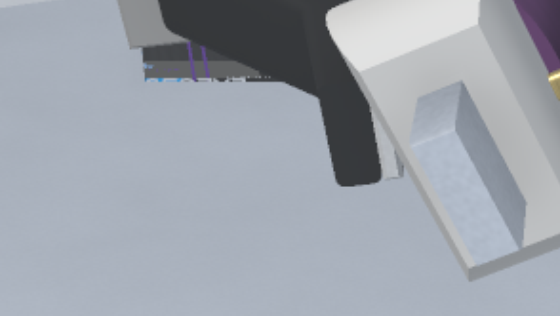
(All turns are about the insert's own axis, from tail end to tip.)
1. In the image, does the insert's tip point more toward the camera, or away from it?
toward

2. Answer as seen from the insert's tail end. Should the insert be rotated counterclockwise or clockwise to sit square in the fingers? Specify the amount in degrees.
counterclockwise, 18°

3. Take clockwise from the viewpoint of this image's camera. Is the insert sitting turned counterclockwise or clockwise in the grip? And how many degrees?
counterclockwise, 18°

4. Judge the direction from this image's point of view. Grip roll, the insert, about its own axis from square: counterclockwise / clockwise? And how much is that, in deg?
counterclockwise, 18°
